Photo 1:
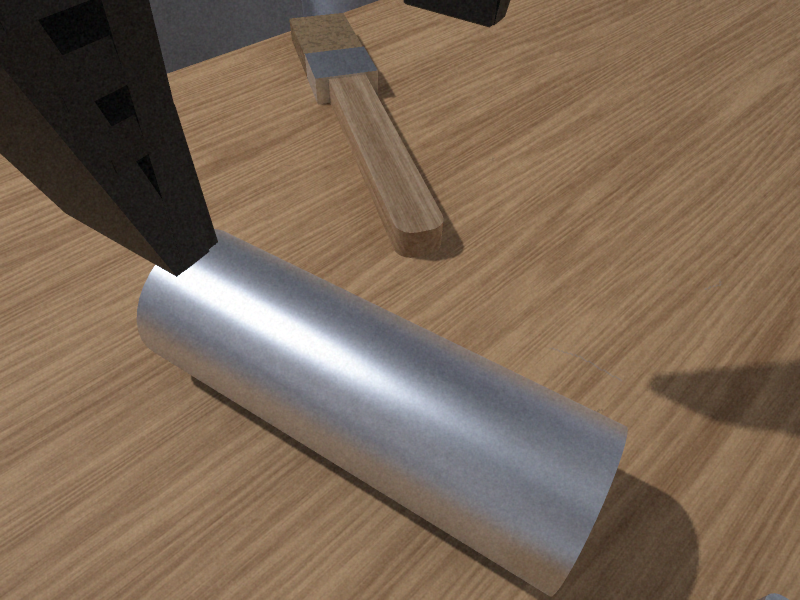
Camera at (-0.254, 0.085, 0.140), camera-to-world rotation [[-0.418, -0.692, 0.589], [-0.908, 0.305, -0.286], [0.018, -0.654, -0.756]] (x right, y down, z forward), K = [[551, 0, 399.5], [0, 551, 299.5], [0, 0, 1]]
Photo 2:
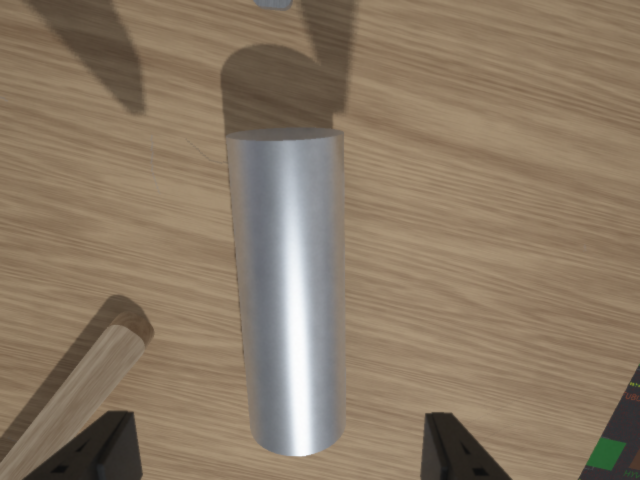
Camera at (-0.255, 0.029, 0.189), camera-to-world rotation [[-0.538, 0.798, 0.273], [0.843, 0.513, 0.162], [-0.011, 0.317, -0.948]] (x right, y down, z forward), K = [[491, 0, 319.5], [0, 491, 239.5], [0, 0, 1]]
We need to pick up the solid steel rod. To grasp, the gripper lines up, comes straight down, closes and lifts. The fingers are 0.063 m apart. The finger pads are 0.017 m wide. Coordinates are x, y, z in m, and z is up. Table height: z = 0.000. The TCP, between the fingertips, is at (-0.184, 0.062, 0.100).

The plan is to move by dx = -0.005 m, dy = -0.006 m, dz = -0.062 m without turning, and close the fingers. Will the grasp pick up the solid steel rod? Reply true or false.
false
